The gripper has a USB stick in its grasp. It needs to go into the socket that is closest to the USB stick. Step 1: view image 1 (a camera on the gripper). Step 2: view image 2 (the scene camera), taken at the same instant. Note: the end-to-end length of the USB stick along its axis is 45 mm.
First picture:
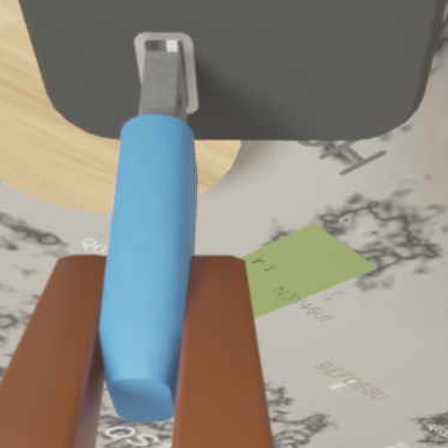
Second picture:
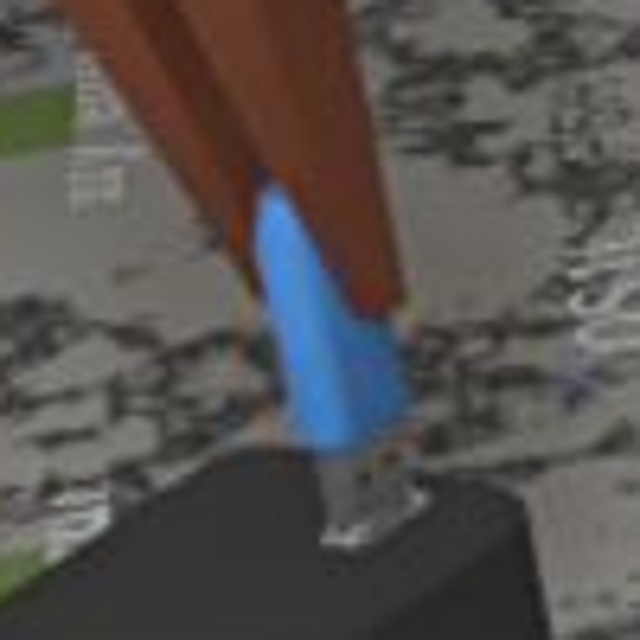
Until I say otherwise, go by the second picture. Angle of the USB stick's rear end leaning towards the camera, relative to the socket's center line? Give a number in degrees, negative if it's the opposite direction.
0
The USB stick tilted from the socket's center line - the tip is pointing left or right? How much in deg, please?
0°
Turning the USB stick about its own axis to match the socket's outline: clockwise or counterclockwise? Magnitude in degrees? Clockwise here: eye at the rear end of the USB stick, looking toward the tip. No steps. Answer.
0°
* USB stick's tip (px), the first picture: (167, 83)
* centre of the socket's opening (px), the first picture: (167, 75)
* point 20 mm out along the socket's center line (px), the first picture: (158, 197)
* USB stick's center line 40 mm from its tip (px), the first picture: (145, 358)
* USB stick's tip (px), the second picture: (372, 507)
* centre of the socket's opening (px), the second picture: (375, 518)
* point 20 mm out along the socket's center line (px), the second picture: (344, 376)
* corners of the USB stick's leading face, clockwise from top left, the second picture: (328, 526), (389, 484), (416, 489), (356, 531)
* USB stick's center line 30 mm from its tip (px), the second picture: (326, 293)
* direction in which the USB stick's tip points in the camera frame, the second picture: [0.10, 0.88, 0.46]
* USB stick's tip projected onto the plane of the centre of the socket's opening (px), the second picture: (375, 518)
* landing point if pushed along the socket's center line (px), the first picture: (167, 75)
